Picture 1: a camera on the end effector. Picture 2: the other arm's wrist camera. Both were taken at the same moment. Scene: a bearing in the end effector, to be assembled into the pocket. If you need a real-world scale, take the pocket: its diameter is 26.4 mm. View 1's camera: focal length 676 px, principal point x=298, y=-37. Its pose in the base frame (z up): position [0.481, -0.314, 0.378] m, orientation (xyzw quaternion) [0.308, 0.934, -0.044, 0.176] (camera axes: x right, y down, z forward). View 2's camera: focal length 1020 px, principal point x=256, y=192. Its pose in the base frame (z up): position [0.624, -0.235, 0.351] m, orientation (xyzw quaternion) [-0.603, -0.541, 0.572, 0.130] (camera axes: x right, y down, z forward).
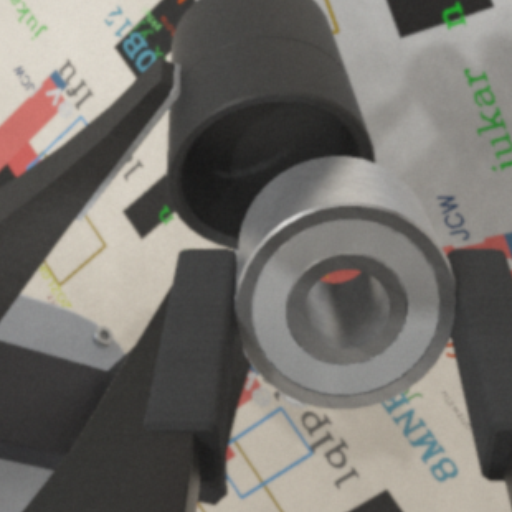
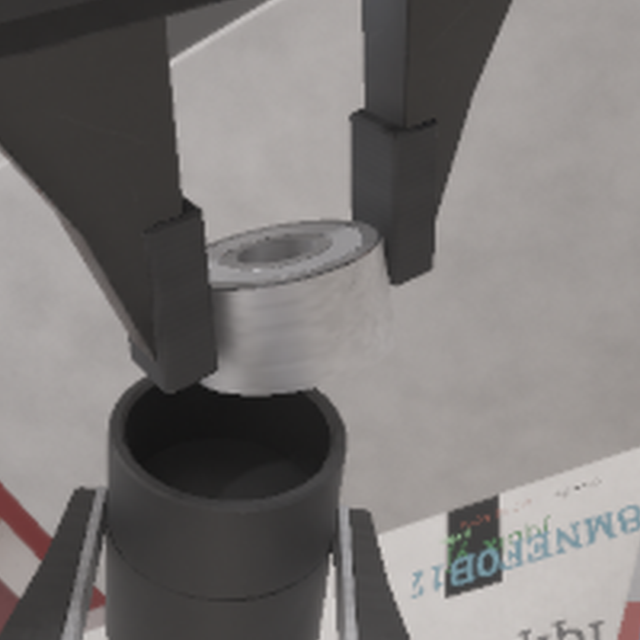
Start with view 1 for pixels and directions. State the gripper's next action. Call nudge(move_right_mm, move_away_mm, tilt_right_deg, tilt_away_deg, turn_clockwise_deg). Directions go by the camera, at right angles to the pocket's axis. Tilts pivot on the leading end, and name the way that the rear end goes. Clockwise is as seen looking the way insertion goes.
nudge(-6.6, -3.8, 2, 20, 0)
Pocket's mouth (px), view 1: x=273, y=178
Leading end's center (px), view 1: x=335, y=248
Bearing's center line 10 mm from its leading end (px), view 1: x=344, y=294
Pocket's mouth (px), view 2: x=228, y=424
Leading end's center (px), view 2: x=294, y=348
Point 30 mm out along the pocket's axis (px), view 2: x=245, y=215
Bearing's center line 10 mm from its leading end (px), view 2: x=279, y=273
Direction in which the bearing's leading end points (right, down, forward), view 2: [0.19, 0.96, 0.21]
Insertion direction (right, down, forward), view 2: [-0.08, 0.90, 0.43]
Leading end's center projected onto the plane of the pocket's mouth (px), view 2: x=286, y=420
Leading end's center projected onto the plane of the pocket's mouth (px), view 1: x=321, y=188
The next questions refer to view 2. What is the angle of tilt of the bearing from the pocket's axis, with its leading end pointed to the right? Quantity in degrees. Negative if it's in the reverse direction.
16
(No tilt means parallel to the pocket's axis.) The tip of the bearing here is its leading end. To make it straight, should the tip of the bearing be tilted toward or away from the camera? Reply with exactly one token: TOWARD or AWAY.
AWAY
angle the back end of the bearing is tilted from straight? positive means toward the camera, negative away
-12°
